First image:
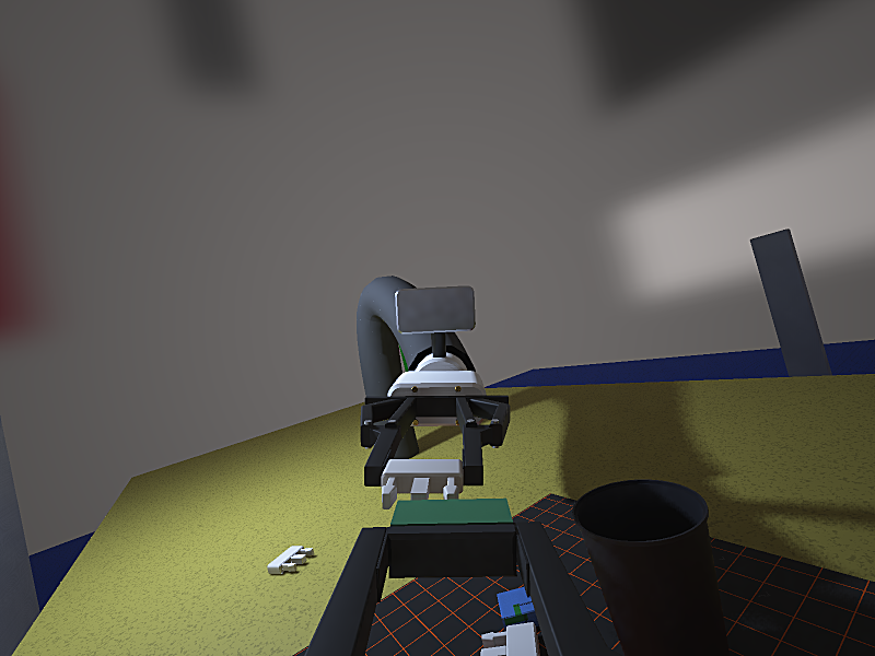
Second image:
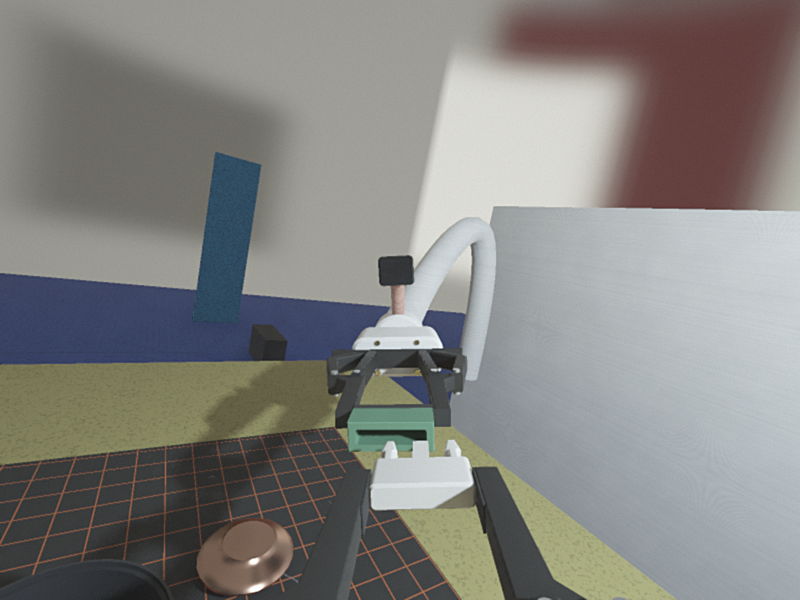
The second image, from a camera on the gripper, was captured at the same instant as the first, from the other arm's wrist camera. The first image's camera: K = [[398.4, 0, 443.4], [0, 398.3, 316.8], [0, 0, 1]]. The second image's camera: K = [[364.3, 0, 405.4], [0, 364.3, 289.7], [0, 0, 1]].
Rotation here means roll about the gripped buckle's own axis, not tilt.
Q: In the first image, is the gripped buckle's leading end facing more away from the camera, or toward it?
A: toward
